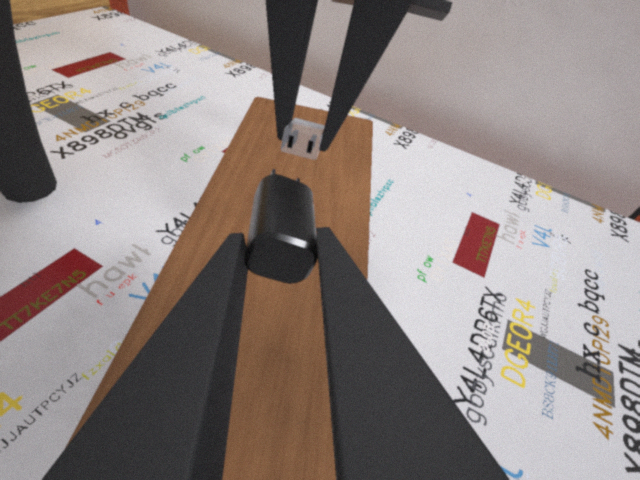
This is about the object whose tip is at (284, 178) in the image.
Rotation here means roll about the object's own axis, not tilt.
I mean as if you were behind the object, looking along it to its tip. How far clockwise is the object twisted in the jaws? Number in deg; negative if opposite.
27
